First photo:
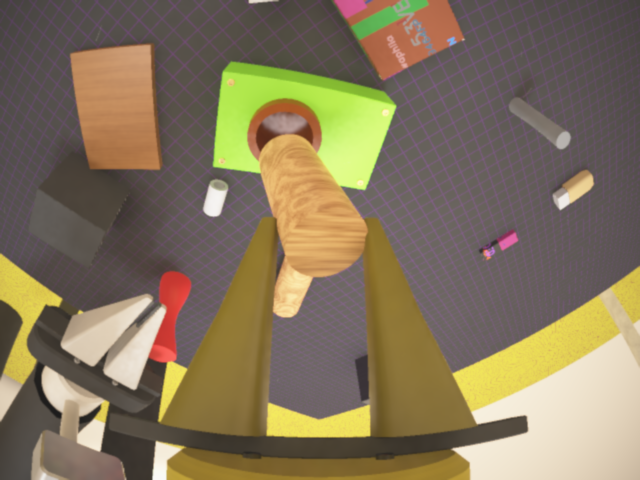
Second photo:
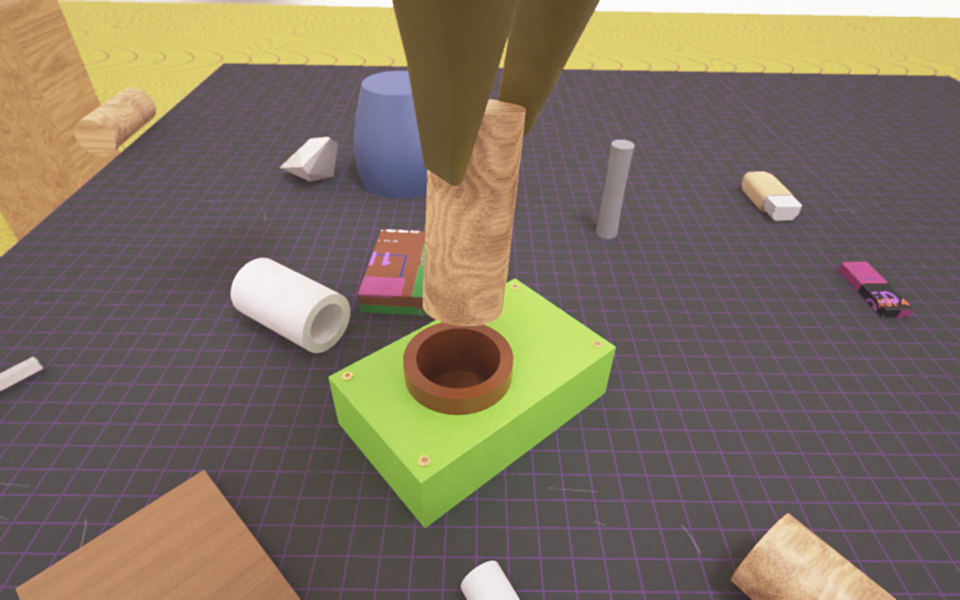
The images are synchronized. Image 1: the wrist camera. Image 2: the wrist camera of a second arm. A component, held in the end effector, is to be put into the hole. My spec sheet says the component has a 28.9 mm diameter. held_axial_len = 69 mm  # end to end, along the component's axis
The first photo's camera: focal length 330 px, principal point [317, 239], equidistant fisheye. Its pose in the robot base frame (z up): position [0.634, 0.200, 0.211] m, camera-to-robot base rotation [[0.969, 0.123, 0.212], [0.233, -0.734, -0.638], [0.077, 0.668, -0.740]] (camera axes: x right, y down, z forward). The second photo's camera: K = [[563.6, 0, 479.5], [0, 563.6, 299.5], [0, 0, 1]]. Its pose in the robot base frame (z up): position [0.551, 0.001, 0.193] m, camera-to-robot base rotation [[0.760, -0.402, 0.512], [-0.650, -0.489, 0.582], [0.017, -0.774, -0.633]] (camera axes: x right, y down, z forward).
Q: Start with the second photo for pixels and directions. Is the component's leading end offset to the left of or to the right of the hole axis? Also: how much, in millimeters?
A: Right, 1.9 mm

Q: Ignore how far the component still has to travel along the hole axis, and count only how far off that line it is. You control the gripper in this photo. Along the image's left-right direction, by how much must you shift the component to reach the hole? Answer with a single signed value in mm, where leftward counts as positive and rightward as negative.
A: +1.9 mm

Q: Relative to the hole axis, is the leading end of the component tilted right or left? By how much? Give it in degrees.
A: Left, 4 deg

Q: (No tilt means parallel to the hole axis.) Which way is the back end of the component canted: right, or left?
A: It's canted right.

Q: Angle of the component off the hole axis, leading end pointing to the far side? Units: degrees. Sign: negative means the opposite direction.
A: -11

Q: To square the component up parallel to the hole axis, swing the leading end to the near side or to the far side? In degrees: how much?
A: Far side, 11 deg

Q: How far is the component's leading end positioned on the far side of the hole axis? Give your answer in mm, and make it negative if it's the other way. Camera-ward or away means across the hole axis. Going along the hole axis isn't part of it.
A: +0.5
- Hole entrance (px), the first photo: [284, 138]
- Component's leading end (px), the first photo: [287, 161]
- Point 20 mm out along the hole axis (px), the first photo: [284, 154]
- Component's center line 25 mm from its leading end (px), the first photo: [298, 184]
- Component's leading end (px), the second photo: [463, 305]
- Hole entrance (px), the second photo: [458, 356]
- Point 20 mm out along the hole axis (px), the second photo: [458, 317]
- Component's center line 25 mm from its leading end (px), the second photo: [468, 240]
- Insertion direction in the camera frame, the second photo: [-0.02, 0.77, 0.63]
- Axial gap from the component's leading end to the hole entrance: 25.3 mm
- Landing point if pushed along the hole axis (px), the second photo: [463, 355]
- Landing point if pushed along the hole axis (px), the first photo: [287, 140]

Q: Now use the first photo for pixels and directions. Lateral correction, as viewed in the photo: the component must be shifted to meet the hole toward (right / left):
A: Left

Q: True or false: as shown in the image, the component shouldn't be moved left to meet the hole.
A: False

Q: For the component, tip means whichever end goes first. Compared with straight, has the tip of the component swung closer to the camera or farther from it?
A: farther

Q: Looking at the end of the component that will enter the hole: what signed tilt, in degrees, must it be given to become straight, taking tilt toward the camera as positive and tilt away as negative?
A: 4°
